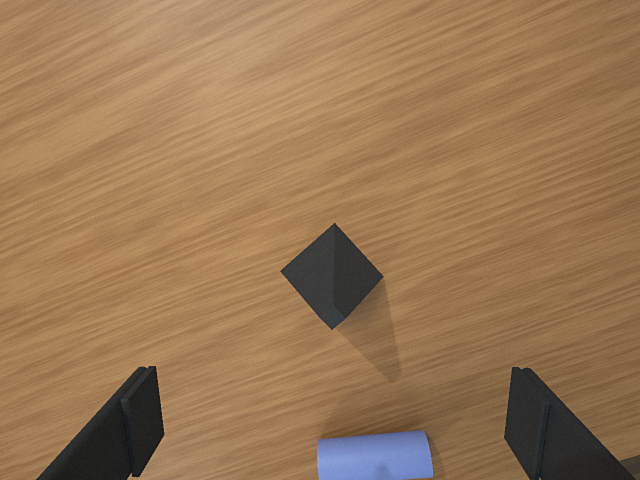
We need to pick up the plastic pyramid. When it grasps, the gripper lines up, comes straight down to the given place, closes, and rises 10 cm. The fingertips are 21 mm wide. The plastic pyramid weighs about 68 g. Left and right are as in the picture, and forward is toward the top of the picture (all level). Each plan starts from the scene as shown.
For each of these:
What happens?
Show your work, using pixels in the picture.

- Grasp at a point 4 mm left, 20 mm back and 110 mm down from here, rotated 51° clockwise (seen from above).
Open fingertips: (271, 245) and (372, 361)
Their height above the table: 49 mm
Way in: clear.
The fingers overlap it by 22 mm from their tips.
Width at the pads: 22 mm
Once gripped, the pads press on it about 15° from head-on.
Weight: about 68 g
Center of mass: (331, 284), 4 mm horizontally from the middle of where it's gripped
The pads can hold that.
Answer: It's held firmly, and lifts cleanly.

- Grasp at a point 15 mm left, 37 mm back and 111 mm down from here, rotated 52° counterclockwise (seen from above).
Open fingertips: (260, 387) and (352, 273)
Their height above the table: 48 mm
Way in: clear.
The fingers overlap it by 23 mm from their tips.
Width at the pads: 22 mm
Once gripped, the pads press on it about 15° from head-on.
Weight: about 68 g
Center of mass: (331, 284), 0 mm horizontally from the middle of where it's gripped
The pads can hold that.
Answer: It's held firmly, and lifts cleanly.

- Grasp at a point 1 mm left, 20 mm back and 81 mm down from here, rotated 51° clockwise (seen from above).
Open fingertips: (268, 259) and (385, 392)
Their height above the table: 77 mm
Way in: clear.
Between the pads: nothing. They close 6 mm short of it.
Answer: The fingers miss it, and close on air.
